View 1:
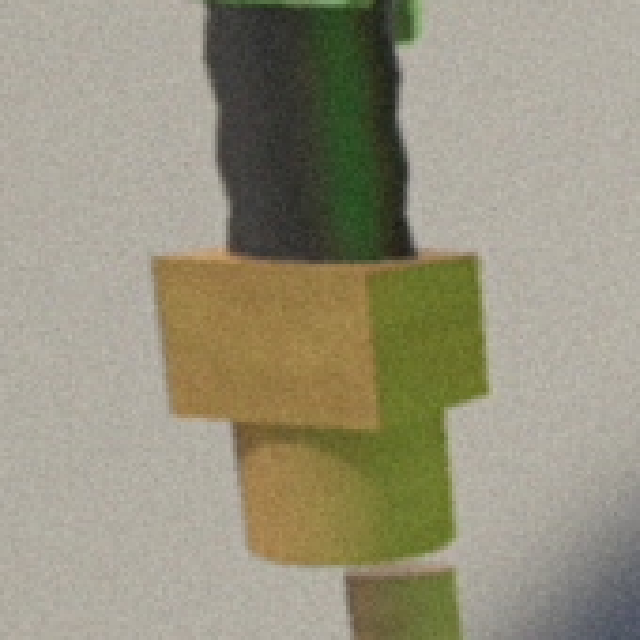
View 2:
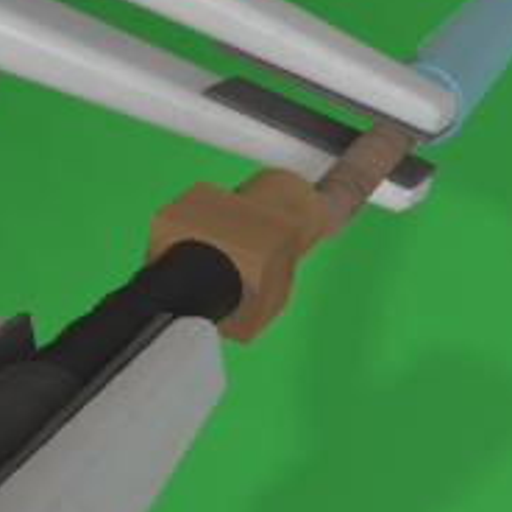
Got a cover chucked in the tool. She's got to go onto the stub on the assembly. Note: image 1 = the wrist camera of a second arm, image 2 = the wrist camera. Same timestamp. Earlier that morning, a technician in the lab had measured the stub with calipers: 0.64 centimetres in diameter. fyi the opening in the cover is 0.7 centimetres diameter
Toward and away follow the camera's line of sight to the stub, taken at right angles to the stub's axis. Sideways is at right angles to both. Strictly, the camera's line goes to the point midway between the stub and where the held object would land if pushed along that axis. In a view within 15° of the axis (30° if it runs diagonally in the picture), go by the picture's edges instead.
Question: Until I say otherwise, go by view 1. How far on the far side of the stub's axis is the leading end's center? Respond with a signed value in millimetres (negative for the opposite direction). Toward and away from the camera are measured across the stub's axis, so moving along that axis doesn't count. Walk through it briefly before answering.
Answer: View 1: leading end at [353, 544], stub at [399, 568]
View 2: leading end at [283, 209], stub at [319, 216]
Let g be the gap along the axis, d the offset away from view 1's camera, and s the offset to the right in view 1
s ≈ -2.4 mm
In view 1 it looks 1.8 mm out along the axis: 0.99 g + 0.14 d = 1.8
In view 2 it looks 2.0 mm out along the axis: 0.51 g - 0.69 d + 0.51 s = 2.0
Solving: g = 2.2 mm, d = -3.0 mm
Final answer: -3.0
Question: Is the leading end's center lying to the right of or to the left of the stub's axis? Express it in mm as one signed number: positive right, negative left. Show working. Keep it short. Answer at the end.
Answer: Leading end at [353, 544], stub at [399, 568]
Gap along the axis ≈ 2.2 mm
Pushed straight on, it lands at [357, 578]
Its miss has a component of 42.0 px left
Scale that way ≈ 17.8 px/mm
Offset = 42.0 / 17.8 = 2.4 mm
Final answer: -2.4
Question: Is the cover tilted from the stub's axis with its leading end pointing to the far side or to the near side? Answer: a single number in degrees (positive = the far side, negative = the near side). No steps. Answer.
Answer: 7
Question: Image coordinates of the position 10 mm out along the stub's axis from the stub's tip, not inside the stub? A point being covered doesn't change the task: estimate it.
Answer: [382, 419]
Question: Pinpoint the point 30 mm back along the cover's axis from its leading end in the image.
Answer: [304, 59]
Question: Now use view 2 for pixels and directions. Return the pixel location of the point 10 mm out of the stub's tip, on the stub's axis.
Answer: [288, 249]
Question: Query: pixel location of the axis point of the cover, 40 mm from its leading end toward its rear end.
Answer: [71, 389]
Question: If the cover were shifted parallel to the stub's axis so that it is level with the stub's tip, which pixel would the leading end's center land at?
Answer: [290, 202]
